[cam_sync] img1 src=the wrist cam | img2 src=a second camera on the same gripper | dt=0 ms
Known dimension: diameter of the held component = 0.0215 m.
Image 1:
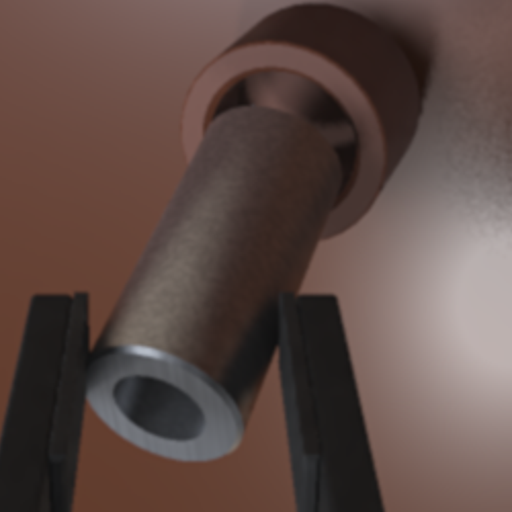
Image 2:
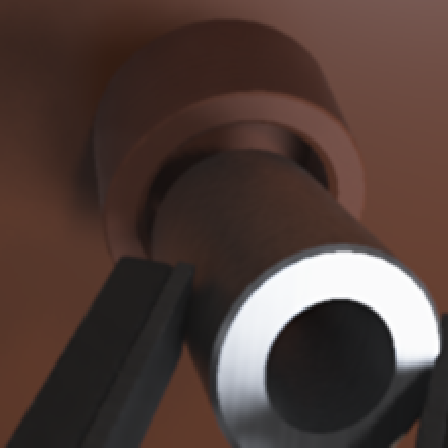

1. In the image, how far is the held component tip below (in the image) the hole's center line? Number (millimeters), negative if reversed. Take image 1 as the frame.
0.1
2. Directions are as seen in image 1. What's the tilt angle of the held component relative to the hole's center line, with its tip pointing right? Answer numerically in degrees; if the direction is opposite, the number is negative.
-1
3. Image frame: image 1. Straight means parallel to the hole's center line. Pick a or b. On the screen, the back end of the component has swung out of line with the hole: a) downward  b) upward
a
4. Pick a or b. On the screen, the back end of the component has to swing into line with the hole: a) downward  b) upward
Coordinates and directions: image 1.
b
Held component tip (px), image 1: (271, 162)
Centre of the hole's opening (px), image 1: (279, 145)
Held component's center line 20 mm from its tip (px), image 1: (227, 258)
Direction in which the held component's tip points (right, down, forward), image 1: [0.35, -0.61, 0.71]
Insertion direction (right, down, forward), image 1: [0.39, -0.32, 0.86]
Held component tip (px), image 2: (241, 234)
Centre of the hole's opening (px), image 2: (240, 208)
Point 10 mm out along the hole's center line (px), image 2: (253, 253)
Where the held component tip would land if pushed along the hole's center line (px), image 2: (234, 207)
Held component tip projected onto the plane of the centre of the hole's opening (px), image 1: (284, 147)
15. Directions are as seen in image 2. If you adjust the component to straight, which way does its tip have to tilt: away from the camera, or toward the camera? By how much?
Toward the camera, 18 degrees
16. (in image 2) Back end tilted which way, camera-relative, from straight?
Toward the camera.
